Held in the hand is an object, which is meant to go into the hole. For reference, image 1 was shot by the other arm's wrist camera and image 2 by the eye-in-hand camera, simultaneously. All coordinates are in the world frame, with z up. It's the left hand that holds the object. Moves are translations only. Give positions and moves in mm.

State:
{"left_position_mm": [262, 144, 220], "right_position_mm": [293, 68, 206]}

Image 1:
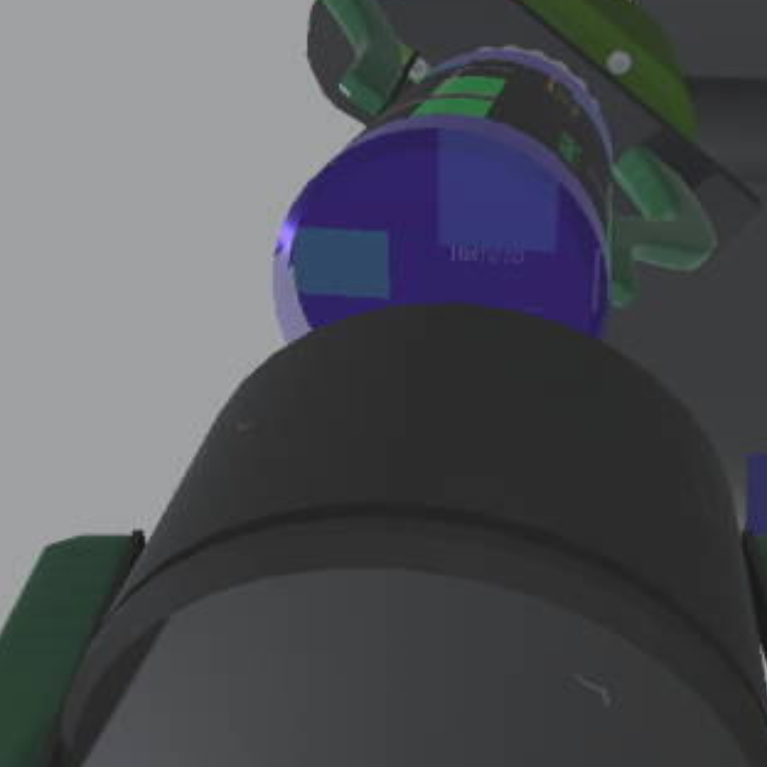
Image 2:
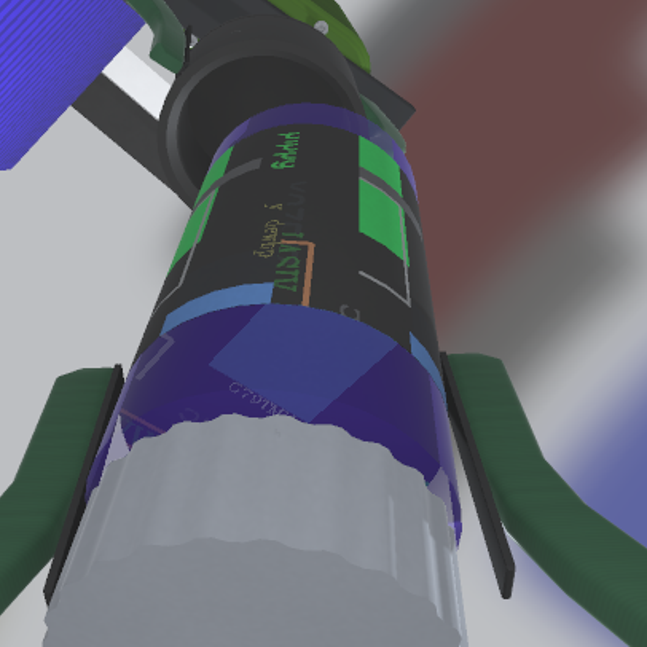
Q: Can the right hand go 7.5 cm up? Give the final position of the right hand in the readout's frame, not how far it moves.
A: [293, 68, 281]
